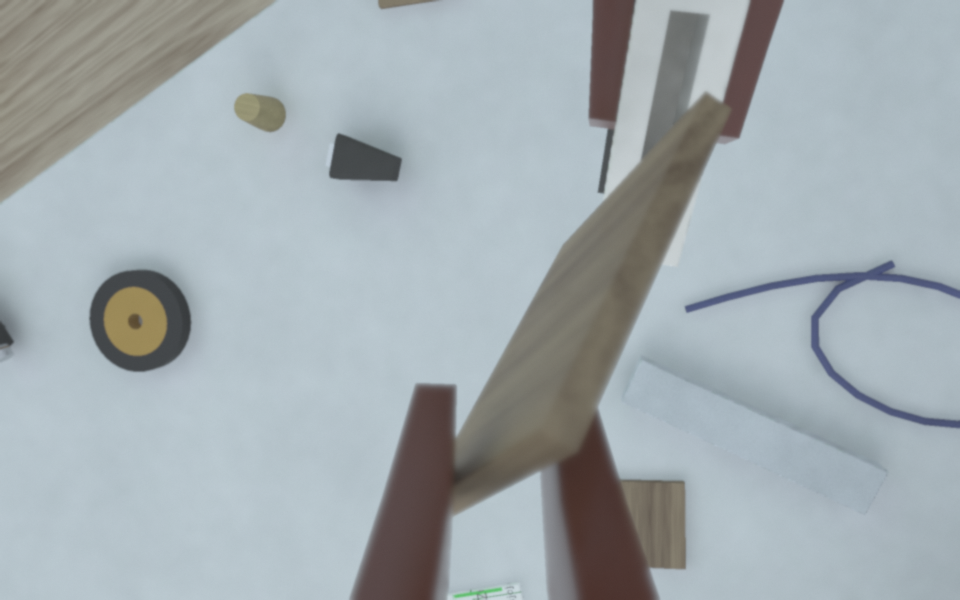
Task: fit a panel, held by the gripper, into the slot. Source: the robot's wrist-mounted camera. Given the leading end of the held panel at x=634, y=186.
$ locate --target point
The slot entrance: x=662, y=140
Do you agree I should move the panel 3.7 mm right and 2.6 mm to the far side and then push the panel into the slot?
No. Swing the panel's rear end 15.2° right and 8.4° to the near side, pivoting on its leading end. Turn it 24.1° counterclockwise, as seen from its rear end. Then make that move, and slide it straight in.

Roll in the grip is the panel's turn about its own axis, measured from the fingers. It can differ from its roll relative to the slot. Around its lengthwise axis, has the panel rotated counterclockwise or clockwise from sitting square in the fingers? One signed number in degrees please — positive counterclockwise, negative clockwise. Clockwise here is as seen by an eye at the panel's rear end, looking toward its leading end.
-20.2
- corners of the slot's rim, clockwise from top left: x=670, y=10, x=710, y=14, x=656, y=244, x=624, y=239
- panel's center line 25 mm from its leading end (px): x=573, y=305
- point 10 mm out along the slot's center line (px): x=659, y=174
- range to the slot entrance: 14.0 cm
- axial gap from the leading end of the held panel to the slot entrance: 17.3 mm
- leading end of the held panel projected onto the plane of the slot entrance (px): x=641, y=126
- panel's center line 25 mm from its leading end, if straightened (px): x=622, y=297
